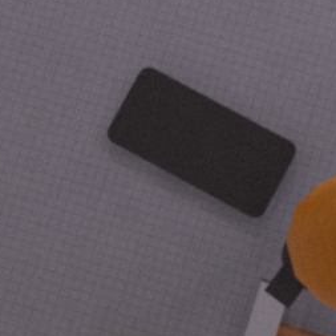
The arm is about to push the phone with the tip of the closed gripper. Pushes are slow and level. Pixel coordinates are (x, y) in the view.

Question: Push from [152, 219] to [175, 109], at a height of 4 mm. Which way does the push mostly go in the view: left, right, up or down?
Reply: up

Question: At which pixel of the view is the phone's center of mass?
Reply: [202, 142]

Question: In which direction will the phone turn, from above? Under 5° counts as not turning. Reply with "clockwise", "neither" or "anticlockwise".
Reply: clockwise
